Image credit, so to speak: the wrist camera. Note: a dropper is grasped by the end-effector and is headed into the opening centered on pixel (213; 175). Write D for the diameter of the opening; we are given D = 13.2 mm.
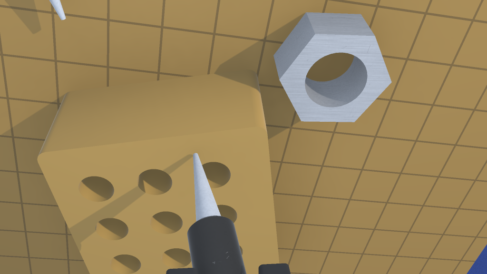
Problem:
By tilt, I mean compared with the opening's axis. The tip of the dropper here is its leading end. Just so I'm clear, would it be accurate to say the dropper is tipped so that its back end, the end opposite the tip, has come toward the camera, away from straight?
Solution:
No
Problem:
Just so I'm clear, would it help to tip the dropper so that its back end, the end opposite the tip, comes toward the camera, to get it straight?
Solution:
Yes
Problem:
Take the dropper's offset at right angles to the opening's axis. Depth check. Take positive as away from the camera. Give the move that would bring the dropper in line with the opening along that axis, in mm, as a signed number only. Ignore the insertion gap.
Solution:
+10.9
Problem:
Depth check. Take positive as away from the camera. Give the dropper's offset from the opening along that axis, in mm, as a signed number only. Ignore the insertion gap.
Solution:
-10.9
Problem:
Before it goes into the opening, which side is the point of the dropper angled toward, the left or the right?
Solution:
It's angled toward the left.
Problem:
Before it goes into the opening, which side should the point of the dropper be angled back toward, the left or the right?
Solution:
It should be angled back toward the right.
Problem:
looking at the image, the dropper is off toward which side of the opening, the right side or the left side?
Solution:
the left side
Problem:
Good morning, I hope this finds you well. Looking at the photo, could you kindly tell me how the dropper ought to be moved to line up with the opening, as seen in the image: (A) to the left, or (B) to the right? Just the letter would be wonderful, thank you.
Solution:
B
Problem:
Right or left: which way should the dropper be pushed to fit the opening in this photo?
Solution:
It should be pushed to the right.
